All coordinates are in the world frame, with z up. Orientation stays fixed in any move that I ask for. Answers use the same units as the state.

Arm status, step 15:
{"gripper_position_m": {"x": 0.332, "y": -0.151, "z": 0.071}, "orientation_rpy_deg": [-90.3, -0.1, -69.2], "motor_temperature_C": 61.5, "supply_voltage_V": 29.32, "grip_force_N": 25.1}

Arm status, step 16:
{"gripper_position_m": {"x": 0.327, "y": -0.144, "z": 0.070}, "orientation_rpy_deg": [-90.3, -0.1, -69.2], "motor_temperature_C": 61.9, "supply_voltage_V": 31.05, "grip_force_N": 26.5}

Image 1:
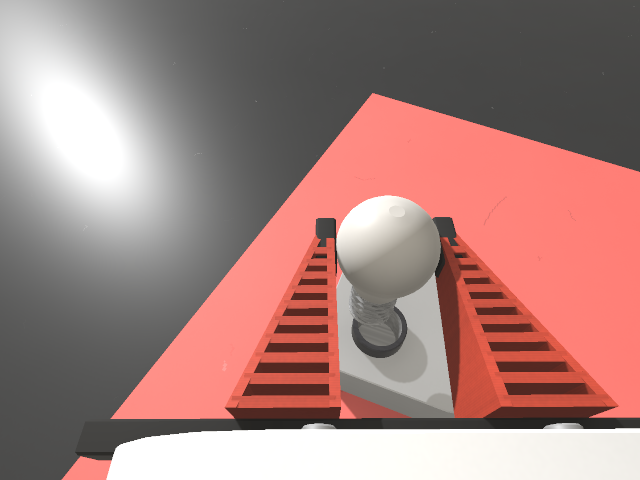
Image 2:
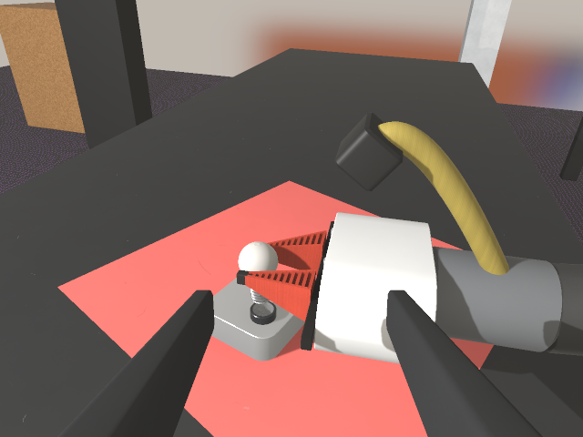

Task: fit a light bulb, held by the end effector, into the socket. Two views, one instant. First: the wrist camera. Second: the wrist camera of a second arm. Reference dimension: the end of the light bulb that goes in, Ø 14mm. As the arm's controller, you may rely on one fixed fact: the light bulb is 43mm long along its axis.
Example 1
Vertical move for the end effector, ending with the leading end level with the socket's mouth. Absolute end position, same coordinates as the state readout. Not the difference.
{"x": 0.327, "y": -0.144, "z": 0.056}

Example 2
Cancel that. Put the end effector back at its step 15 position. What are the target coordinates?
{"x": 0.332, "y": -0.151, "z": 0.071}
